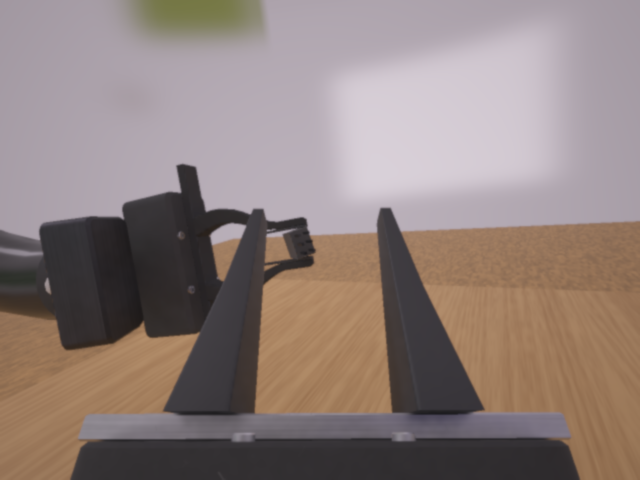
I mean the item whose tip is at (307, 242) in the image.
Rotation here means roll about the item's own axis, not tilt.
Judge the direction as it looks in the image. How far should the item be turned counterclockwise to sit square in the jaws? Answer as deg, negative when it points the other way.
-9

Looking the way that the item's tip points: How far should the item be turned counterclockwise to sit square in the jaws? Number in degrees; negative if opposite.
+9

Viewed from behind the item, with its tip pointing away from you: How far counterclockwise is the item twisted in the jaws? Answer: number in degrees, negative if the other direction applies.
-9

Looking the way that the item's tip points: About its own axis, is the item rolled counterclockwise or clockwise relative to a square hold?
Clockwise
